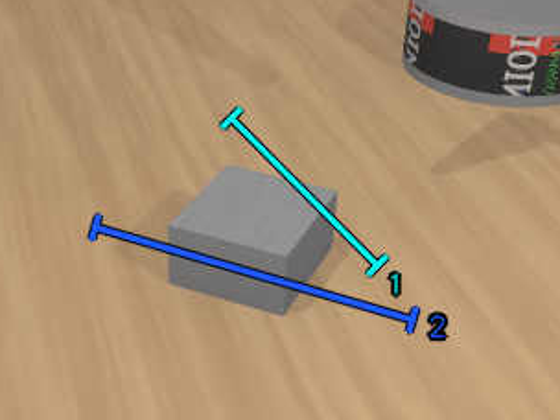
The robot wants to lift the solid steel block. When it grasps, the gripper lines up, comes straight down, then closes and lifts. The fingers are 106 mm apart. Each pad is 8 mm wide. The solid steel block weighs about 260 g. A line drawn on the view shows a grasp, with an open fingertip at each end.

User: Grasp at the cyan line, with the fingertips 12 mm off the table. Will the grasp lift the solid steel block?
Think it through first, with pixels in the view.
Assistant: Open fingertips: (231, 118) and (377, 265)
Way in: clear.
The fingers overlap it by 9 mm from their tips.
They only catch its edge, so the first finger pushes it aside.
Answer: No.
